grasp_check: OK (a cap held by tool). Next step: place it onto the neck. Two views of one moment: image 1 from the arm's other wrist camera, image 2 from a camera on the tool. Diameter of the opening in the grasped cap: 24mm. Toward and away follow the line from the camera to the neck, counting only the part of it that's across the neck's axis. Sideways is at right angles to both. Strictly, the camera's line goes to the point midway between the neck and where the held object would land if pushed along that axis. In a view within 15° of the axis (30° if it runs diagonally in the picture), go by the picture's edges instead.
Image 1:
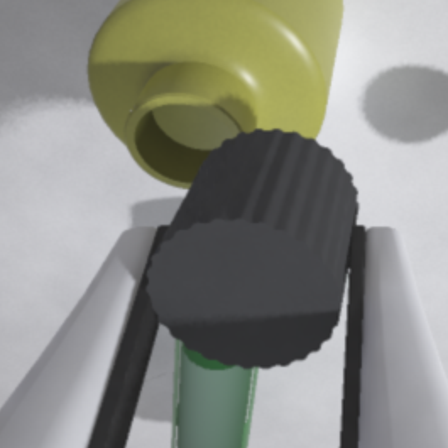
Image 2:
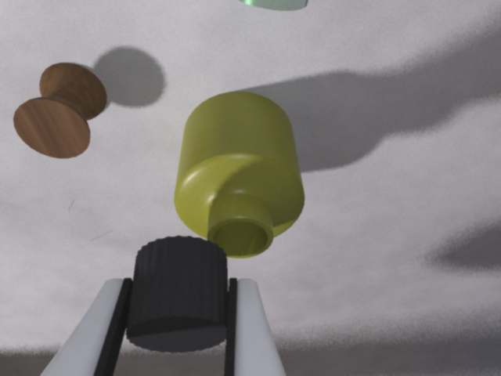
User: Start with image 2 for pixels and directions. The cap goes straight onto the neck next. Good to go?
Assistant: Not yet. Swing the cap's tail end 3° left and 6° toward the camera, pivoting on its leading end. Move the cap 19 mm right and 1 mm away from the camera. Then push it straight on.
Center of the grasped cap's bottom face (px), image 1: [277, 198]
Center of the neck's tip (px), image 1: [185, 145]
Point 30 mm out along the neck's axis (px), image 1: [130, 272]
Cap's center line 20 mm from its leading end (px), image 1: [249, 280]
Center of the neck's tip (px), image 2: [240, 239]
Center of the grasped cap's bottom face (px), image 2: [182, 260]
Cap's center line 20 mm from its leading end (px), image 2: [179, 322]
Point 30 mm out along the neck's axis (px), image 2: [241, 322]
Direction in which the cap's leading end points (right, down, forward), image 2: [-0.07, -0.77, 0.64]
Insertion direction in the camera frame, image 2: [-0.03, -0.69, 0.72]
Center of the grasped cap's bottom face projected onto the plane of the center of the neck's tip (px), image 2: [185, 234]
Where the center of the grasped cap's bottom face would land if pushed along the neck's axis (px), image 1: [286, 160]
